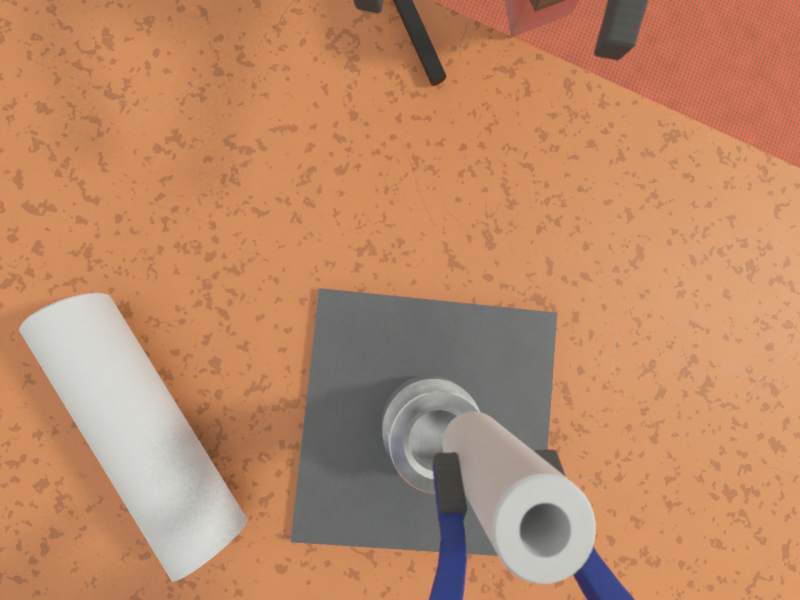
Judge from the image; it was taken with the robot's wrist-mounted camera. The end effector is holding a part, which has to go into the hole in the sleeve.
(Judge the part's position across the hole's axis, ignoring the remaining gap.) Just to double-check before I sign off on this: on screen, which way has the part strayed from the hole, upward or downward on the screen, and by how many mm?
Upward, 3 mm
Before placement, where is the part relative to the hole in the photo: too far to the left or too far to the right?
It's too far to the right.
